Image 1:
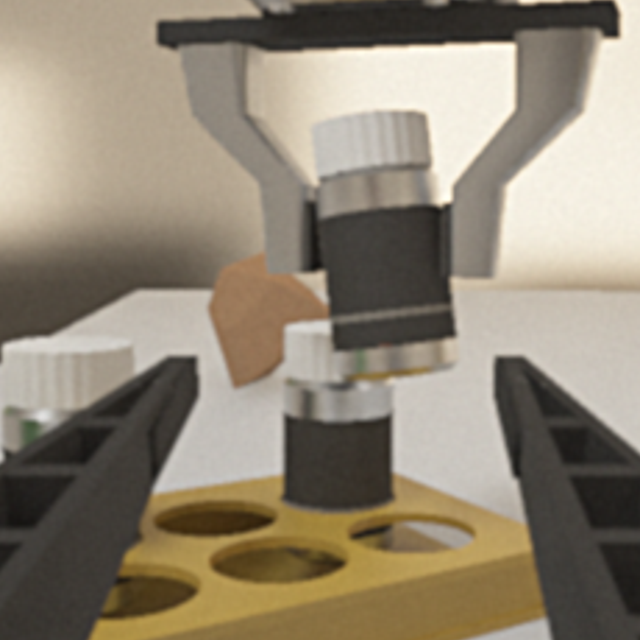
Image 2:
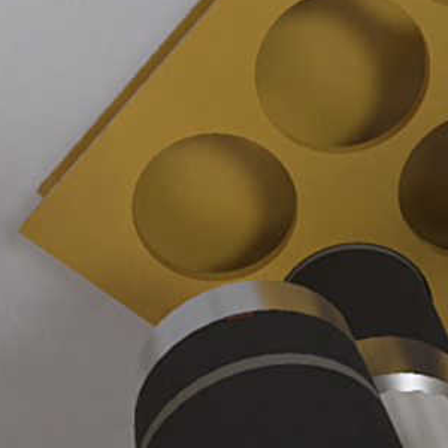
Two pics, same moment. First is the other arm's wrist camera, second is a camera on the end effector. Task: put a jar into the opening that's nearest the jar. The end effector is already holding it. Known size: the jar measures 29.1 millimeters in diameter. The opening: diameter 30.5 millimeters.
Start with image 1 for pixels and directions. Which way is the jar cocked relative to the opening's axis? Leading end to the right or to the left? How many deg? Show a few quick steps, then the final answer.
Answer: Leading end at [398, 374]
50 mm back along its center line: [374, 160]
If it were straight, that would be at [400, 156]
The difference has a component of 27.1 px to the left
At about 4.35 px/mm, that's 27.1 / 4.35 = 6.2 mm
Its rear end leans asin(6.2 / 50) = 7° that way, so its leading end points to the right
So: 7° right
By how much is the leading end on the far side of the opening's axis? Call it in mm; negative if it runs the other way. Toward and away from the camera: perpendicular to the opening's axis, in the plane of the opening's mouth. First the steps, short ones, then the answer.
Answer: Image 1: leading end at [398, 374], opening at [411, 532]
Image 2: leading end at [242, 361], opening at [214, 209]
Let g be the gap along the axis, d the offset away from image 1's camera, and s the offset to the right in image 1
s ≈ -3.3 mm
In image 1 it looks 35.5 mm out along the axis: 0.95 g + 0.31 d = 35.5
In image 2 it looks 19.2 mm out along the axis: 0.52 g + 0.82 d + 0.23 s = 19.2
Solving: g = 37.1 mm, d = 0.8 mm
So: +0.8
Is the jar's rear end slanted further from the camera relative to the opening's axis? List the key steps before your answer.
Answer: If it were straight, the jar would be seen about 81° from end-on
It's seen about 87° from end-on
Its rear end leans 87 - 81 = 6° further from the camera, so its leading end points nearer to the camera
So: Yes
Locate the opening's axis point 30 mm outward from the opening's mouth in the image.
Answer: [412, 405]
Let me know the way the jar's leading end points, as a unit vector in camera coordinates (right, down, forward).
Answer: [0.11, 0.99, 0.00]
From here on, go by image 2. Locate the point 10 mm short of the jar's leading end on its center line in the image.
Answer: [259, 428]
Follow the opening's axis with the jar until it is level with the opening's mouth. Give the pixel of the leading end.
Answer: [233, 208]
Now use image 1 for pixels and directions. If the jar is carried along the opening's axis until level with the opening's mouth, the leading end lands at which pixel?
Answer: [397, 530]
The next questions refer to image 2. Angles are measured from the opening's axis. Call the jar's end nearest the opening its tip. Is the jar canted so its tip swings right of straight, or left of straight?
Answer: Left
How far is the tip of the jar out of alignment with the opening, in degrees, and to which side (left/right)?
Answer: 8 degrees, left
